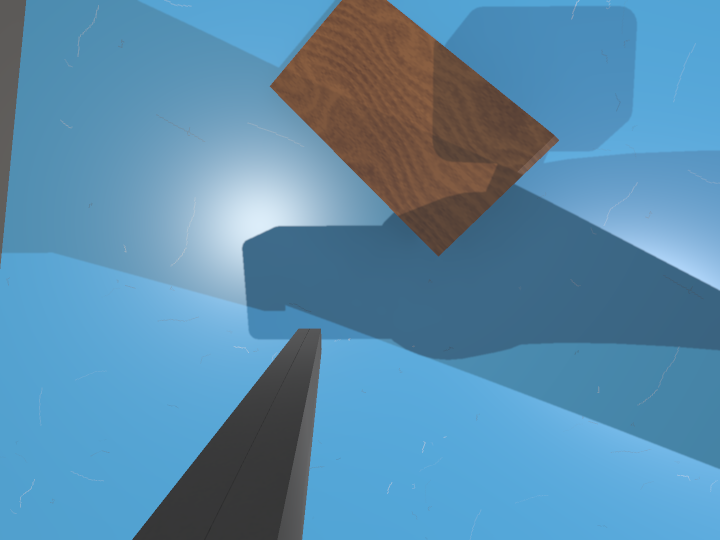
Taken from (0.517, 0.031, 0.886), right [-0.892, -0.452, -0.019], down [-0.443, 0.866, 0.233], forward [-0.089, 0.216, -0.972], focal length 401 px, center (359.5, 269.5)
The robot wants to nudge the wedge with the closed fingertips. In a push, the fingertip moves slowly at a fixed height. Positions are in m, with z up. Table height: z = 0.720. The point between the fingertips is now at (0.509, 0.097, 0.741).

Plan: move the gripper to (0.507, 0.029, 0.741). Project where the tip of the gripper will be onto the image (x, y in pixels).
(397, 180)

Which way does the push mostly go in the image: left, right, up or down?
up

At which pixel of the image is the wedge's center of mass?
(418, 138)

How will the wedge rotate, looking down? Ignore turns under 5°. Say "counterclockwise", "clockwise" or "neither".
neither

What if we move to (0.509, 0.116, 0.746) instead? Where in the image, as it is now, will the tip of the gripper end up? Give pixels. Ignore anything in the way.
(287, 384)

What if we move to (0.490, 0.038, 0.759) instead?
(434, 233)
